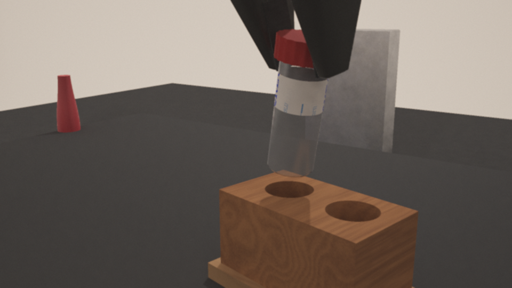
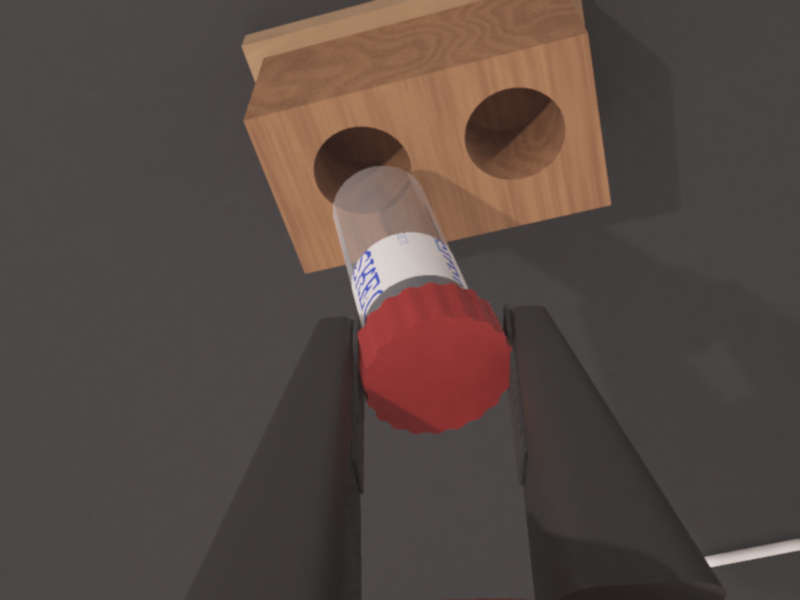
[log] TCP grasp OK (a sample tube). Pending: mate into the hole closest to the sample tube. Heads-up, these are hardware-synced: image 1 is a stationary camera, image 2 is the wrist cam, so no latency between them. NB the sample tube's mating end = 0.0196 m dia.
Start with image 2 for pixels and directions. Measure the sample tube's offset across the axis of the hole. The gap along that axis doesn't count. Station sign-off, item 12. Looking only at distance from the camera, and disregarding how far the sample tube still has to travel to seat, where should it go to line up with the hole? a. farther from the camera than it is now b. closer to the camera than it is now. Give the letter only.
b
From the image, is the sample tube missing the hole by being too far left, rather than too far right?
No
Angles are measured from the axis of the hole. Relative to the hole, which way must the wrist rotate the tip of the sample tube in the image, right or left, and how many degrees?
Right, 11 degrees
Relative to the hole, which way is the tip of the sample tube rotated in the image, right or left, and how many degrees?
Left, 11 degrees
